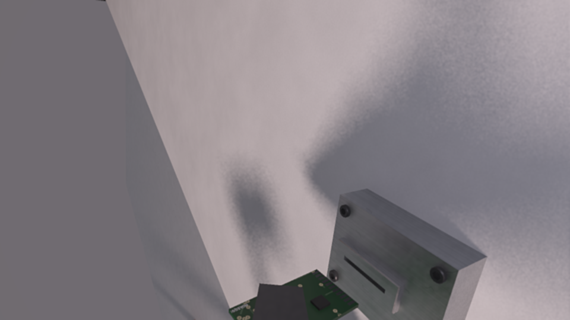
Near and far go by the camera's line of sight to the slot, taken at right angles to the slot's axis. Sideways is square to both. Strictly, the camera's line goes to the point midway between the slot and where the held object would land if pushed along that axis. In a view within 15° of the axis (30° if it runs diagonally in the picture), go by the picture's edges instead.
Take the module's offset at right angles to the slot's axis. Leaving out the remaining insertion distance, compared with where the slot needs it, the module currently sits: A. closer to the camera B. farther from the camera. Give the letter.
B

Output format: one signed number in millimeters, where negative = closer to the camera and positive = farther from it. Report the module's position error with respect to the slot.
3.4

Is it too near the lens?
No

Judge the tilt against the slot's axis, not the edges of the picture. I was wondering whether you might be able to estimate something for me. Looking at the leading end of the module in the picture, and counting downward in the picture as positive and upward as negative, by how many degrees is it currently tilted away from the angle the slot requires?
-4°

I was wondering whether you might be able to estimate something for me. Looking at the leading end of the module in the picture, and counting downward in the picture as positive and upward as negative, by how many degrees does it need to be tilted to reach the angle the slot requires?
+4°

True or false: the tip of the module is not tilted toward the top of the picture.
False

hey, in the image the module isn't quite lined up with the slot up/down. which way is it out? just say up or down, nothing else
down

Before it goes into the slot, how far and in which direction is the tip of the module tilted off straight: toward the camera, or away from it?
4° away from the camera

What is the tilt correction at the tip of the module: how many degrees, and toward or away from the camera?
4° toward the camera

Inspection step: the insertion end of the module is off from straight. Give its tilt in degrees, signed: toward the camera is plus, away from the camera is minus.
-4°
